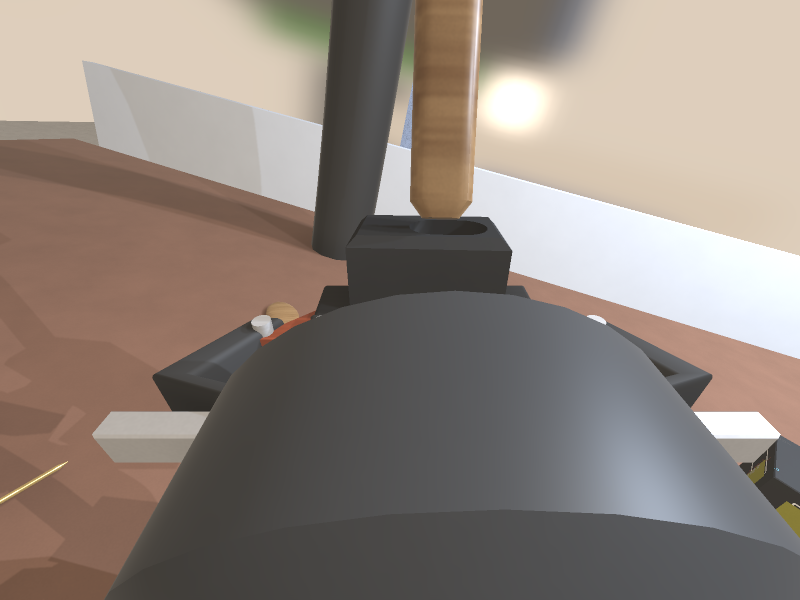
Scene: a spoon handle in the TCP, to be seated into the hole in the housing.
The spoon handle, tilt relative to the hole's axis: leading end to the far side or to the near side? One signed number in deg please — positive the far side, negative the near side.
-20

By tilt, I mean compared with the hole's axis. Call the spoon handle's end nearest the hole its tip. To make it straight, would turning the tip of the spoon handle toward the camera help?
No
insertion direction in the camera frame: [0.00, 0.88, 0.48]

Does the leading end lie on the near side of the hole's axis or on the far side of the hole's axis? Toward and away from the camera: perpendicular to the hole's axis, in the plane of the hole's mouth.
near side

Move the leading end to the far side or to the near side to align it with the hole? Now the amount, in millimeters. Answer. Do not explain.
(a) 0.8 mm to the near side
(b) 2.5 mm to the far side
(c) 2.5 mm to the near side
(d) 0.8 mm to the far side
b

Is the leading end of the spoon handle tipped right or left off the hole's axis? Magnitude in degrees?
right, 1 degree

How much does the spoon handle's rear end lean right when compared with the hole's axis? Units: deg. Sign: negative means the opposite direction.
-1

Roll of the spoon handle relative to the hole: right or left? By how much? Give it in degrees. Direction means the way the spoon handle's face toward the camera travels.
right, 1 degree
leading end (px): [440, 218]
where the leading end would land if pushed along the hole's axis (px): [439, 229]
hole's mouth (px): [448, 226]
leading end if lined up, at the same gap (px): [448, 216]
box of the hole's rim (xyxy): [409, 219, 487, 235]
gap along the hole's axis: 2.8 mm

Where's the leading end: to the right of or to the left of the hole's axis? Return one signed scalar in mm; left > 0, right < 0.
2.1

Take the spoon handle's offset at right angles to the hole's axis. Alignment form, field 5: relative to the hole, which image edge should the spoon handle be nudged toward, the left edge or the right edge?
Right edge
